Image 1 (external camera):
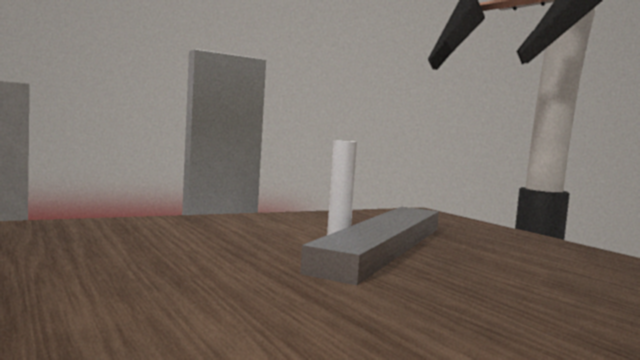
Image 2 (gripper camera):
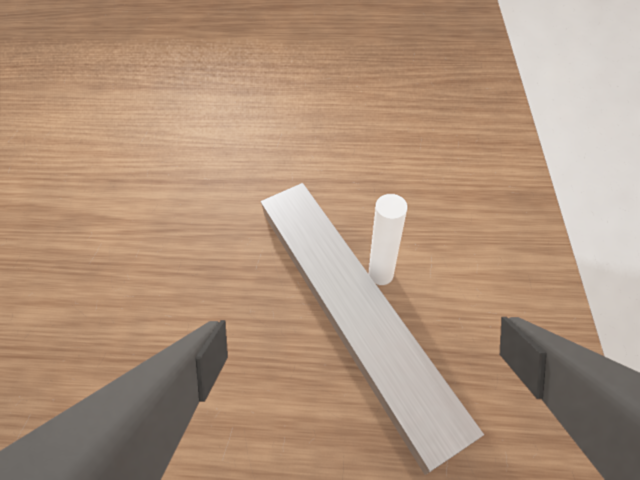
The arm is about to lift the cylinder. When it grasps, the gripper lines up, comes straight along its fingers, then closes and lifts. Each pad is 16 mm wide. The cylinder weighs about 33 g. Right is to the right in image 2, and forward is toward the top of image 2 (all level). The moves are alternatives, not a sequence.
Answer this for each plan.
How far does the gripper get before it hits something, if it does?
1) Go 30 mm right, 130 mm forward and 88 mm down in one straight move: All the way
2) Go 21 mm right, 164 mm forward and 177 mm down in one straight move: About 218 mm
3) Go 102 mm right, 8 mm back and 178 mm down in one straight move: About 186 mm
